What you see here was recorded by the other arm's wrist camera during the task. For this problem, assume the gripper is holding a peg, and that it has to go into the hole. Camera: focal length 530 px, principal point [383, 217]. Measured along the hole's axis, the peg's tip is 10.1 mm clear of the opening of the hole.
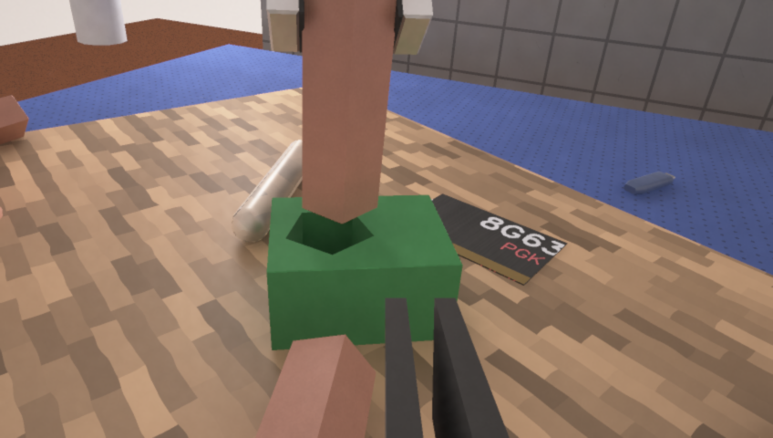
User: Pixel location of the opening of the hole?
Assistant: [329, 229]
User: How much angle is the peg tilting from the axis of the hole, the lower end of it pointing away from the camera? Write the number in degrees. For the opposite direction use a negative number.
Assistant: 6.0
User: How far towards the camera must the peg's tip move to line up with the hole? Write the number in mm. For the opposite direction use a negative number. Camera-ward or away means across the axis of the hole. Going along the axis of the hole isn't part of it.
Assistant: 5.2
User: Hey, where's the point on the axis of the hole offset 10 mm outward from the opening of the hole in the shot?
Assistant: [329, 209]
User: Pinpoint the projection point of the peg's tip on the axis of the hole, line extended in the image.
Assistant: [329, 208]
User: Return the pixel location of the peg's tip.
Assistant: [339, 203]
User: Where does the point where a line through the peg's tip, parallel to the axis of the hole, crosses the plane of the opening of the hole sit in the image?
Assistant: [338, 223]
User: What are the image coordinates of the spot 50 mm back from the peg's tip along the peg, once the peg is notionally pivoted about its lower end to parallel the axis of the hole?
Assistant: [341, 86]
